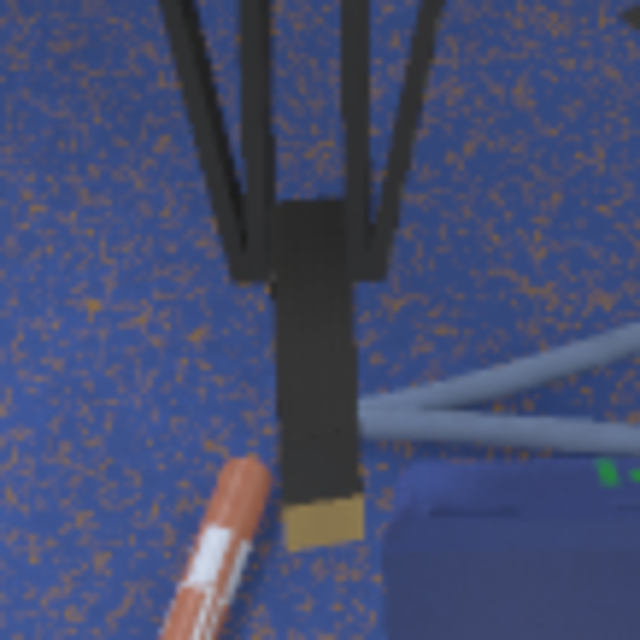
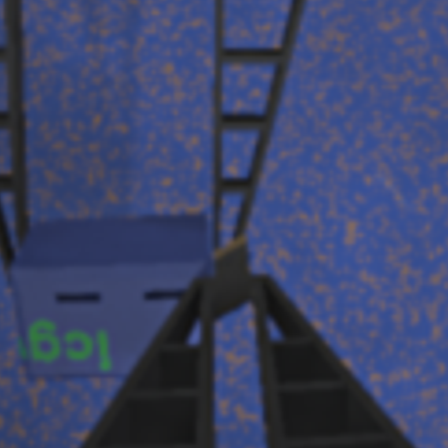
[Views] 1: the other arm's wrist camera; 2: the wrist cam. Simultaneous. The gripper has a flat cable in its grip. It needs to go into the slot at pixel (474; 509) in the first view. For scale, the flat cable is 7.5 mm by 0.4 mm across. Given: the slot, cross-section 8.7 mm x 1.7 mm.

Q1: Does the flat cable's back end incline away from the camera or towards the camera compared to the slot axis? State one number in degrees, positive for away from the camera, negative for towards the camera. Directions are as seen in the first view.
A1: 0

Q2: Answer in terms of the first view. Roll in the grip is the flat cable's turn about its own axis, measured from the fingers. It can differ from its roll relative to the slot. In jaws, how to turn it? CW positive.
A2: +28°

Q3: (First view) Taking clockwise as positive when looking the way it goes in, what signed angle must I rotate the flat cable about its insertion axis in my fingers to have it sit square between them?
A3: 28°

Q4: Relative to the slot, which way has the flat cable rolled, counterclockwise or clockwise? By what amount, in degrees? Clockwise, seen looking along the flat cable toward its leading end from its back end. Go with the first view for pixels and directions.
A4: Counterclockwise, 28°

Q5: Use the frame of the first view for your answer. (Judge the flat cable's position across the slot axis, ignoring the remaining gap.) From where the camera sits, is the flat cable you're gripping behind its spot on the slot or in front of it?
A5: In front

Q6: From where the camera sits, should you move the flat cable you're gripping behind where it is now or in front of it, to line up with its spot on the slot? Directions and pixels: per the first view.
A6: Behind

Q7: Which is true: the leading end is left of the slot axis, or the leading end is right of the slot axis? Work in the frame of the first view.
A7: Left

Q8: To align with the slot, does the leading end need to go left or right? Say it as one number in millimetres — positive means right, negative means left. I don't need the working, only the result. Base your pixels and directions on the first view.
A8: 14
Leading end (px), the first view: [325, 544]
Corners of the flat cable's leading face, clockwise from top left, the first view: [285, 551], [363, 537], [365, 538], [286, 552]
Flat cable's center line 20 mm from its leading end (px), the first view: [314, 320]
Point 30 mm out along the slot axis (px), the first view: [468, 189]
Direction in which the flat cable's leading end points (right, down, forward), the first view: [0.00, 0.97, 0.25]
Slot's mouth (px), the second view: [166, 295]
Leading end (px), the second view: [229, 243]
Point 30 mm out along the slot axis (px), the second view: [158, 368]
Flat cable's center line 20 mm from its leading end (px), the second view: [232, 285]
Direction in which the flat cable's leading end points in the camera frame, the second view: [-0.03, -0.24, 0.97]
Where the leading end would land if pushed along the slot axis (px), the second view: [229, 243]
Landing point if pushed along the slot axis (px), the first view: [325, 546]
